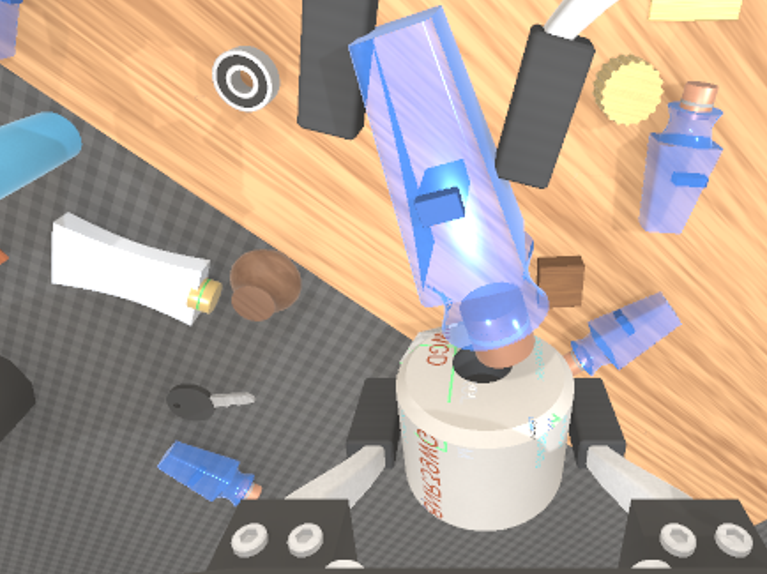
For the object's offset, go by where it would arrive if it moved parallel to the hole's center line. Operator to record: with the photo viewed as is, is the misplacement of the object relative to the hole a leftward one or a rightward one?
Rightward
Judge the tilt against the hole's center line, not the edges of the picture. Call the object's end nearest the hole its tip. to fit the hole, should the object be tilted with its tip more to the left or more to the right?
left
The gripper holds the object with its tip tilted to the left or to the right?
The tip is tilted to the right.
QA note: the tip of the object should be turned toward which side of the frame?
Left
